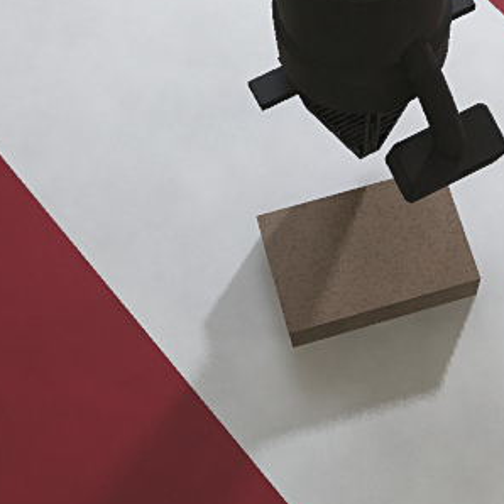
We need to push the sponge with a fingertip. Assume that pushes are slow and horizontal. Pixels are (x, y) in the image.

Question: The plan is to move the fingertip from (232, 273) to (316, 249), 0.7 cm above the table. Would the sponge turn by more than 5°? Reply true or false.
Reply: true
